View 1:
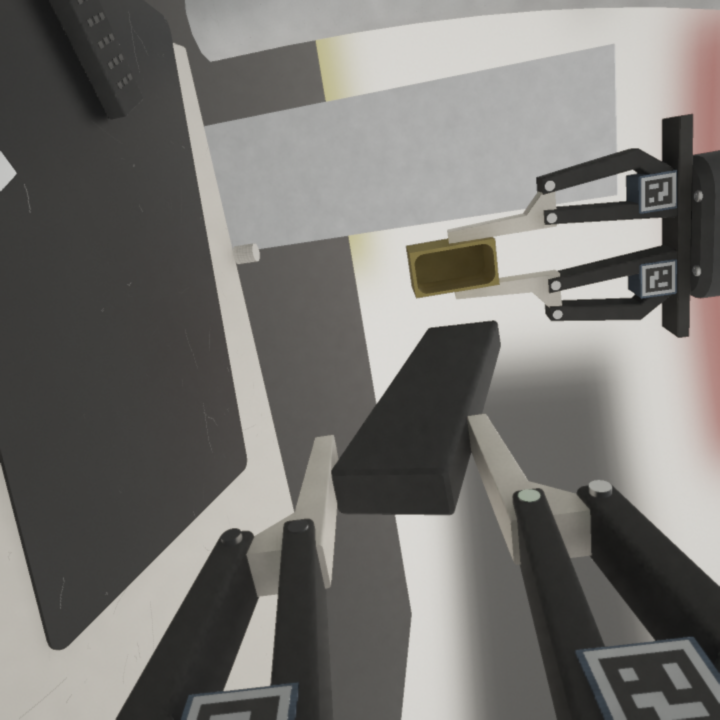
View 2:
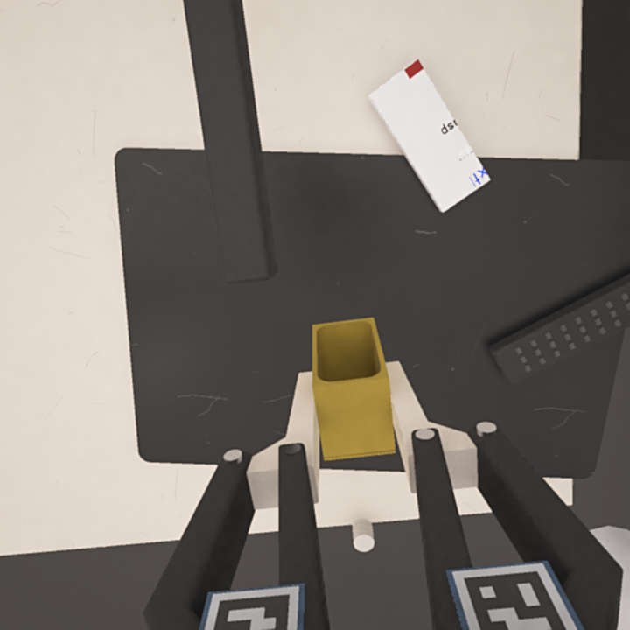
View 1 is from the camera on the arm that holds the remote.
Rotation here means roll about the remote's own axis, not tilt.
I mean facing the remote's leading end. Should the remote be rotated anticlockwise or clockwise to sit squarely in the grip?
anticlockwise
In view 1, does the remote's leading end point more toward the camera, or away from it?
away
